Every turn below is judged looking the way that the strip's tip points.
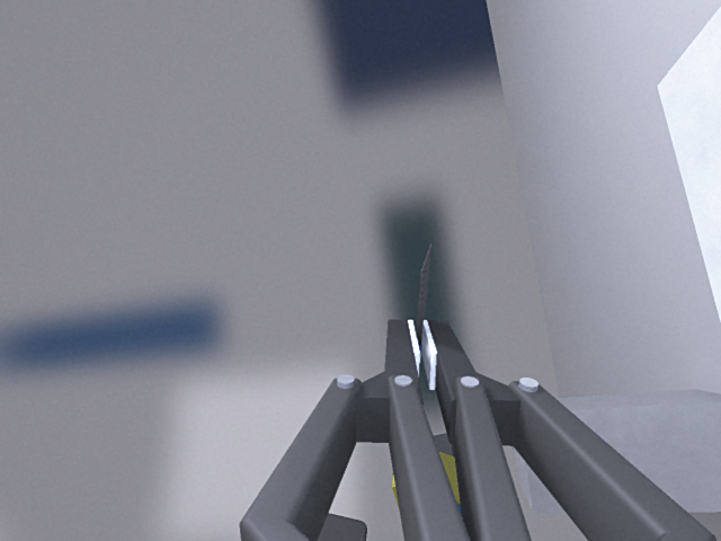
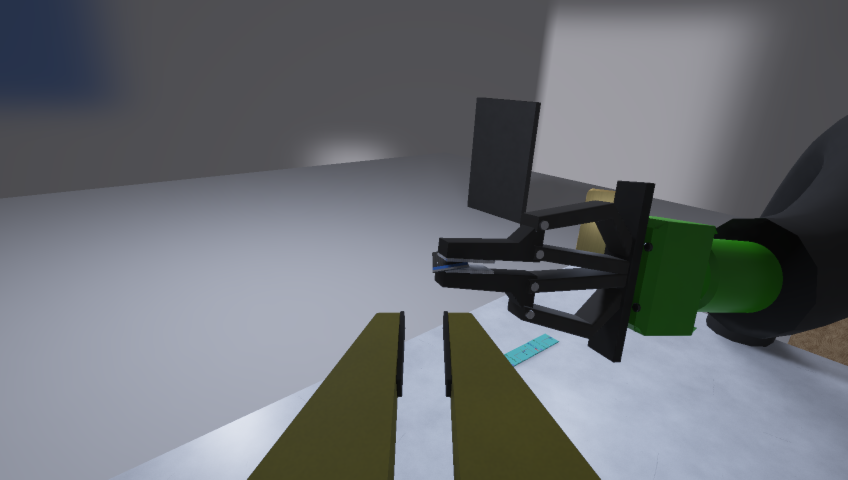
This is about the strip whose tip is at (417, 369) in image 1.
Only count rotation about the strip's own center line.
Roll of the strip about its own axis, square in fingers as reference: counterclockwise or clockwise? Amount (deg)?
16° clockwise
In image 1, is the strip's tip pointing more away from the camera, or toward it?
Away
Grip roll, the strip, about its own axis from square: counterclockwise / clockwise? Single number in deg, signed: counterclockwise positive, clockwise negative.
-16
